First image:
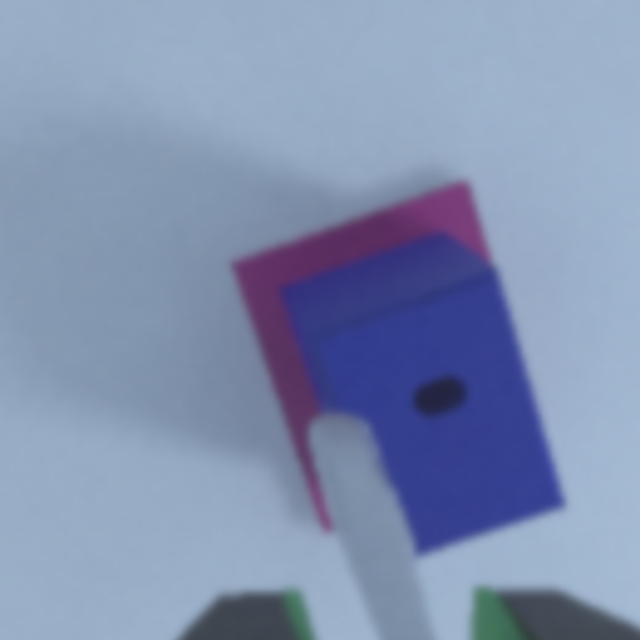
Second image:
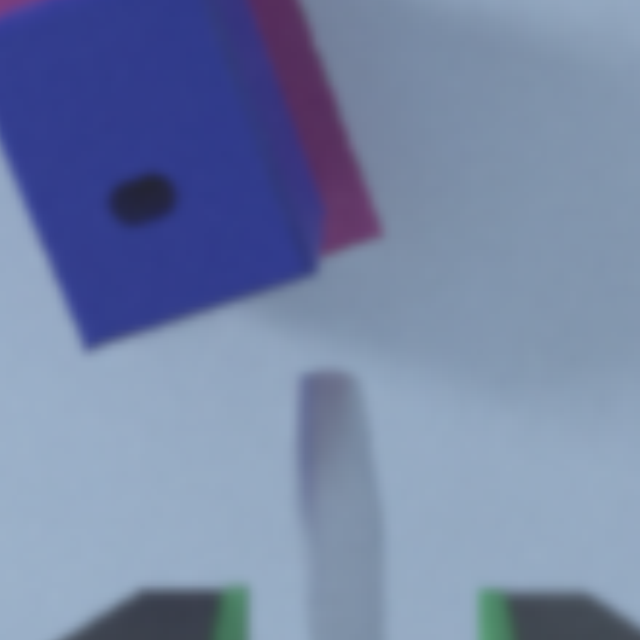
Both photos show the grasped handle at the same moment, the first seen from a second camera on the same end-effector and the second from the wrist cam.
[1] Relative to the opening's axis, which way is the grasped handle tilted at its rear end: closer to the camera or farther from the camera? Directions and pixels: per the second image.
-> Closer

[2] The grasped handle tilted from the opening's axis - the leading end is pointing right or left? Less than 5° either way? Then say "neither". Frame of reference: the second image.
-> neither

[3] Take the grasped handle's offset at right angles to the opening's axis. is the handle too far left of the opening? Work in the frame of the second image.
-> no

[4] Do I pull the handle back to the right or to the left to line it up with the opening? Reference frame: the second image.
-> left

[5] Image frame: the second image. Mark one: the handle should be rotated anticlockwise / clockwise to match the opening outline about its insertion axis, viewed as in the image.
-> anticlockwise

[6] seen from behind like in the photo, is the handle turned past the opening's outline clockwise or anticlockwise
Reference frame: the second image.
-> clockwise

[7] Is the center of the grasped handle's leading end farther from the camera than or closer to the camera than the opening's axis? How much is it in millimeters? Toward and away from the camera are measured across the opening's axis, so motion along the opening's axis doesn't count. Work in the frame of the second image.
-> Farther, 2 mm

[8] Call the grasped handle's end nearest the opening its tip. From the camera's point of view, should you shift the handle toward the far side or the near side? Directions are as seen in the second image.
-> The near side
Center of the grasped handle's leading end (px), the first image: [335, 424]
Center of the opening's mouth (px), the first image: [439, 396]
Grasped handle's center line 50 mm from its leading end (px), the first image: [383, 567]
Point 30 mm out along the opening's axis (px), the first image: [482, 447]
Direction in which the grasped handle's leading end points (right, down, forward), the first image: [0.03, -0.27, 0.96]
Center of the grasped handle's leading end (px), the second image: [325, 383]
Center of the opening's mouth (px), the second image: [143, 200]
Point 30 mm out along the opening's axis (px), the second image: [111, 252]
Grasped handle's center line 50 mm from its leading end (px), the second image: [341, 568]
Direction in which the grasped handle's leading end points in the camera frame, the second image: [-0.04, -0.23, 0.97]

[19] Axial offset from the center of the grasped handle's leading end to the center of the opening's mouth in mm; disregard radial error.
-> Hard to tell at this size: probably 36 to 60 mm. A closer look would settle it.
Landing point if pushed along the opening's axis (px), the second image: [333, 270]
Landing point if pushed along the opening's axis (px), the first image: [293, 343]
